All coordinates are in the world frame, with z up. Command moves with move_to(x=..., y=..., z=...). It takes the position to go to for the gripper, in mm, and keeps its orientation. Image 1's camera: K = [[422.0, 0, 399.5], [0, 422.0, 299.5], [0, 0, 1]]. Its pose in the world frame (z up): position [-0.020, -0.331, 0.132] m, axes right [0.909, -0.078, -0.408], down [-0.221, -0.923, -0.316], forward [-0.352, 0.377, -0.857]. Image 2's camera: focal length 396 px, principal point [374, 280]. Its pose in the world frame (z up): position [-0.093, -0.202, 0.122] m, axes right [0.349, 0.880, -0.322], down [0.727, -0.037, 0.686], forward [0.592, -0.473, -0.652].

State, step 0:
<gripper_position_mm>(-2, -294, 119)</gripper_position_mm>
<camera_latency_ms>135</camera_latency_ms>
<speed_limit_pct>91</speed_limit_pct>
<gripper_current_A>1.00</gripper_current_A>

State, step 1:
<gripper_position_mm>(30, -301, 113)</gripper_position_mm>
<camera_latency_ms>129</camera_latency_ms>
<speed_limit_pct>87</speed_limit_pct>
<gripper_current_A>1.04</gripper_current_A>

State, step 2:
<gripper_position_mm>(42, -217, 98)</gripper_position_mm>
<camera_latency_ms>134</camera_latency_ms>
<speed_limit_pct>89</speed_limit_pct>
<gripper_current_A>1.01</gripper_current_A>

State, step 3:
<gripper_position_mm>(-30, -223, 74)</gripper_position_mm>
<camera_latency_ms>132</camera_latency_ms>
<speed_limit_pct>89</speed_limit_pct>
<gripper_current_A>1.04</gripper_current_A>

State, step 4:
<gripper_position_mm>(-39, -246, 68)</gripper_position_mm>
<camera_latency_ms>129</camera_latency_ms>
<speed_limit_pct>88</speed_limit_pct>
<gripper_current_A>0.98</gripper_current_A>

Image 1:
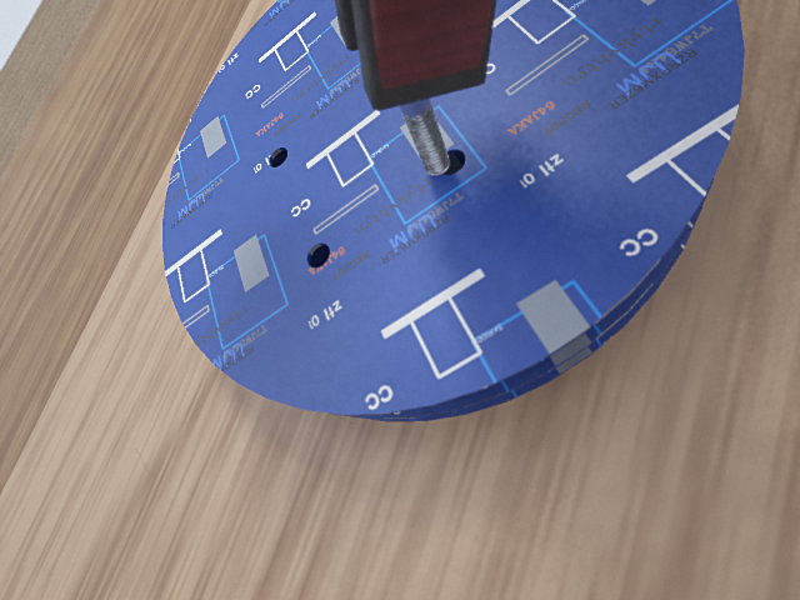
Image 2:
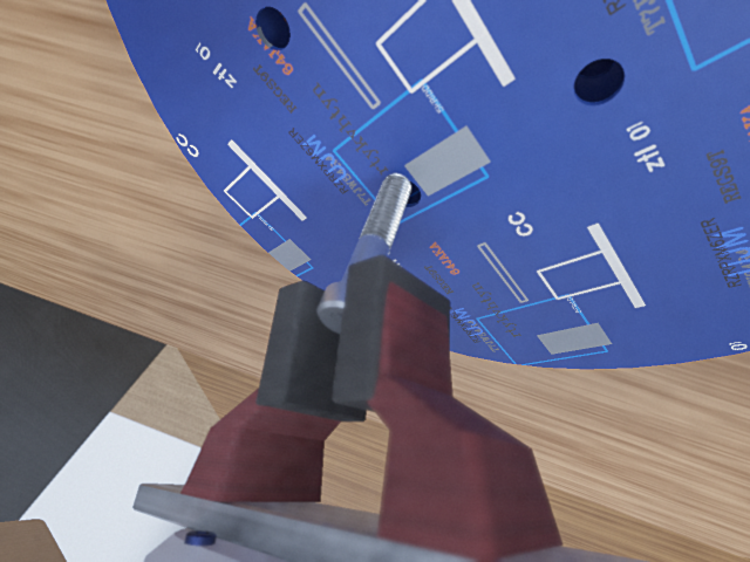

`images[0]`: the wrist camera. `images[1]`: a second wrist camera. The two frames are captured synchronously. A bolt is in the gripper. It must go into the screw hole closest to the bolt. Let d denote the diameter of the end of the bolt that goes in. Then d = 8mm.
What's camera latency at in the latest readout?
129 ms
